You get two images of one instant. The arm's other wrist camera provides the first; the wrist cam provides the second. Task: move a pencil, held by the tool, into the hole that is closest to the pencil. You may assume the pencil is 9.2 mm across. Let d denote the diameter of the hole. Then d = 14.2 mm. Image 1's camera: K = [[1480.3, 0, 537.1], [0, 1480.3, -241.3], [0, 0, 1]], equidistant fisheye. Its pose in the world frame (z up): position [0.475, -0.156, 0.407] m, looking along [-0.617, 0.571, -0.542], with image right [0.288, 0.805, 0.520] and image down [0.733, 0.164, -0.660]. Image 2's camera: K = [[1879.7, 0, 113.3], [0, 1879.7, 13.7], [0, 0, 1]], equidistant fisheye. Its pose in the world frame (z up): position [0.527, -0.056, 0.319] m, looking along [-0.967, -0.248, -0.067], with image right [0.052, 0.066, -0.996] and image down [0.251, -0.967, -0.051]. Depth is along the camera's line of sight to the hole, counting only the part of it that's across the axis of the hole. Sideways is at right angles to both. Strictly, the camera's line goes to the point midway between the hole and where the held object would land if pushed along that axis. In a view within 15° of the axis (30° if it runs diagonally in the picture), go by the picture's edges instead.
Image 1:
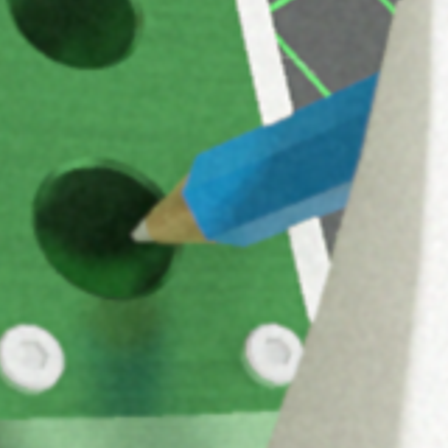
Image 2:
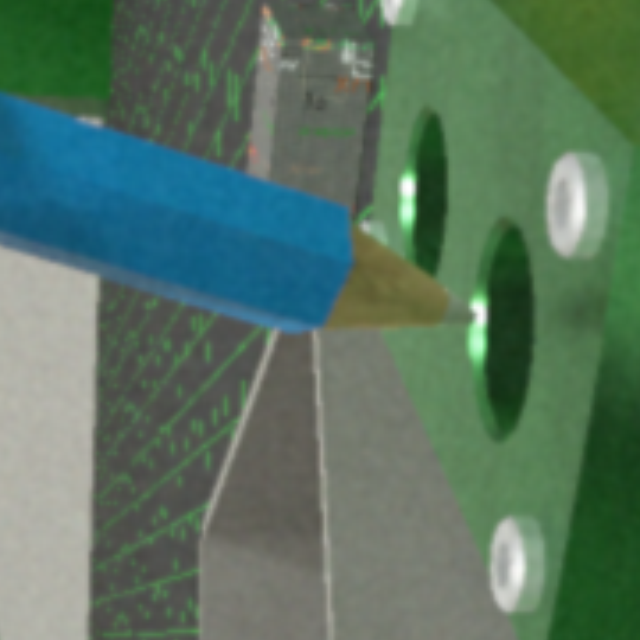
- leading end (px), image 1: [137, 235]
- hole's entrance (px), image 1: [108, 227]
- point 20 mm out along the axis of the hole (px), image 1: [180, 127]
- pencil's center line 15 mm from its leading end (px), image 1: [242, 191]
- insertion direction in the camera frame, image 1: [-0.52, 0.66, 0.54]
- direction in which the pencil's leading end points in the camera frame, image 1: [-0.79, 0.45, 0.42]
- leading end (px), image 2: [475, 318]
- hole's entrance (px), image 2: [501, 329]
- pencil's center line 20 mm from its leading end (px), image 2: [208, 236]
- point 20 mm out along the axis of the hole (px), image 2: [209, 322]
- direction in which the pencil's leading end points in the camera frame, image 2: [0.90, 0.32, 0.29]
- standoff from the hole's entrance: 3 mm
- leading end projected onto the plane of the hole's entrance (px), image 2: [512, 318]
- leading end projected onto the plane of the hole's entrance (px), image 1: [128, 247]

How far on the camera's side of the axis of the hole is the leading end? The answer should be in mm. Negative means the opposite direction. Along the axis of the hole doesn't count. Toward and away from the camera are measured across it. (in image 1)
0

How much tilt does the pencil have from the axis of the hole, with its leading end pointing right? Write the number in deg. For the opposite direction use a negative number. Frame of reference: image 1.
-20

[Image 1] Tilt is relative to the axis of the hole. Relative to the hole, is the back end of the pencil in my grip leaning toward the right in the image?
Yes

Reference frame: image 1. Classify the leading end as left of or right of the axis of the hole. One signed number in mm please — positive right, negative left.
3

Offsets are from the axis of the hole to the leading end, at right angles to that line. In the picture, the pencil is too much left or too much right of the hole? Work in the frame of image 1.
Too much right

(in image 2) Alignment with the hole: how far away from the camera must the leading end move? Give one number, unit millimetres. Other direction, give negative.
3

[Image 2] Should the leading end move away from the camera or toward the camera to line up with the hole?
away

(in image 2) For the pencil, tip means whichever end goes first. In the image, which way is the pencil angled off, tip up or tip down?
Tip down

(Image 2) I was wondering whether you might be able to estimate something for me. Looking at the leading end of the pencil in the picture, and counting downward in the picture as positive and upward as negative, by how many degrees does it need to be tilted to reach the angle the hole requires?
-13°

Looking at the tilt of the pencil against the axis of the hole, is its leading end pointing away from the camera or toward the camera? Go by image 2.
away

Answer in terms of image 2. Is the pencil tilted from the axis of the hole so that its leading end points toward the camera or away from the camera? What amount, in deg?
away, 16°
